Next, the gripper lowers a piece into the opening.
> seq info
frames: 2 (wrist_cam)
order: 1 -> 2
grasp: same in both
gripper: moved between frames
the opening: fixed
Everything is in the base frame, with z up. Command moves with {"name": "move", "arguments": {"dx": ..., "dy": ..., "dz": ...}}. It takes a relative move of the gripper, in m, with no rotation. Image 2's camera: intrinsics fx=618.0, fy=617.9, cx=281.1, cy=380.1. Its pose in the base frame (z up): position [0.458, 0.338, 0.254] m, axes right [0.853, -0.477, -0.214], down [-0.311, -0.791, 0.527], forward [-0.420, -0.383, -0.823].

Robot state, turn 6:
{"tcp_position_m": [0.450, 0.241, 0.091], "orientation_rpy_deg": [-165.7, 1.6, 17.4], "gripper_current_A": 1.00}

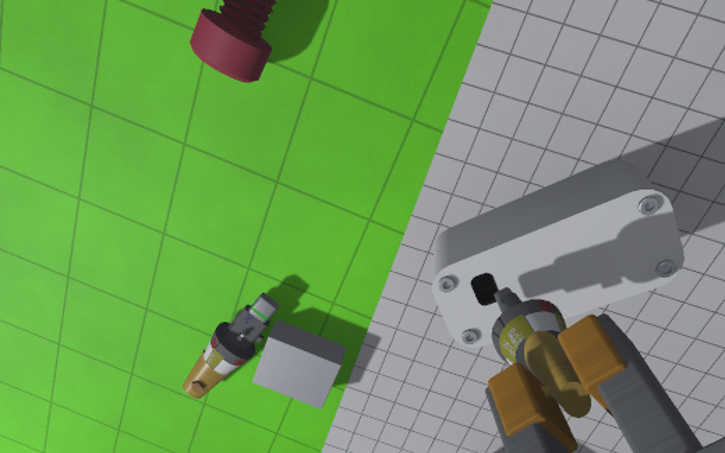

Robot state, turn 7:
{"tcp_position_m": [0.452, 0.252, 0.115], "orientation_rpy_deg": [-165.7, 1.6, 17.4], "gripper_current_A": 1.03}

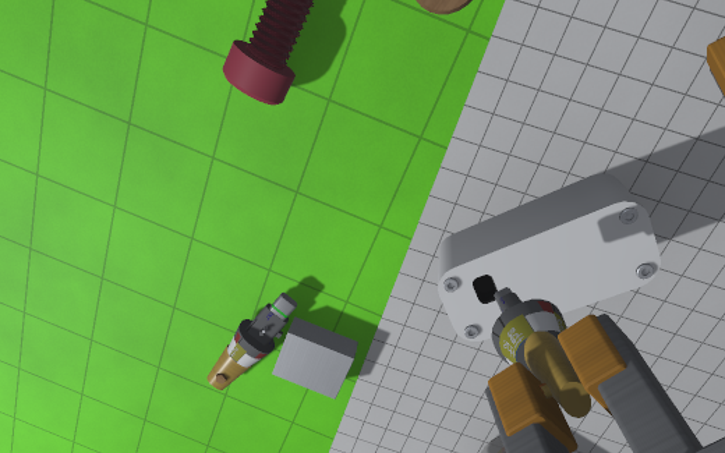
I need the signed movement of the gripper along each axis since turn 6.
[0.002, 0.011, 0.024]

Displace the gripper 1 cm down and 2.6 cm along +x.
{"name": "move", "arguments": {"dx": 0.026, "dy": 0.000, "dz": -0.010}}
